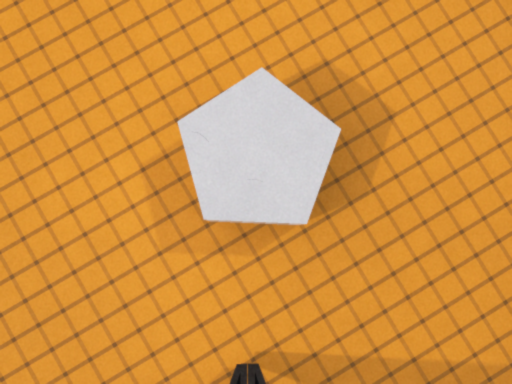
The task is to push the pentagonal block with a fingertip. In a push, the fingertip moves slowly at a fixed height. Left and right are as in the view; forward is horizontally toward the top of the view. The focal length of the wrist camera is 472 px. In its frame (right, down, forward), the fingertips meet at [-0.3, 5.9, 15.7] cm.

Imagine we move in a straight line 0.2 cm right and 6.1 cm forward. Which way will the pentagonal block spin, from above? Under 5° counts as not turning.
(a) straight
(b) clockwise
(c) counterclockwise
a
